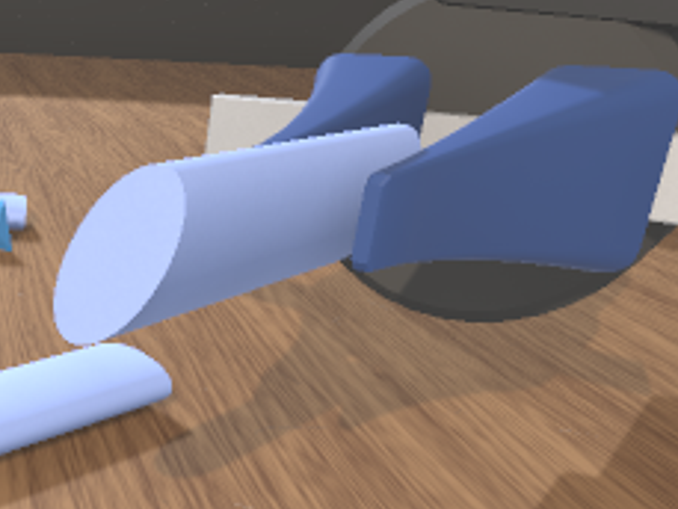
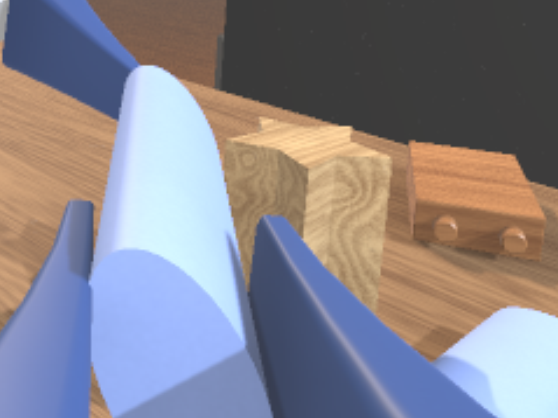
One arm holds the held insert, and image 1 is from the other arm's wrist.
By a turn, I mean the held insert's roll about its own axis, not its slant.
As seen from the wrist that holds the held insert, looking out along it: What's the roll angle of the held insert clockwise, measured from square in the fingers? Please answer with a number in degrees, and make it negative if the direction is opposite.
-29

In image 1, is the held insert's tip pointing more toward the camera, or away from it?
Toward

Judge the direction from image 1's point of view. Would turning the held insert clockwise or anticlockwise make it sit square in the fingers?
Anticlockwise

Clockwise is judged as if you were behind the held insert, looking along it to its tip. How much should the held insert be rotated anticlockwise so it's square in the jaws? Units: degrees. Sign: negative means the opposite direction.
-29
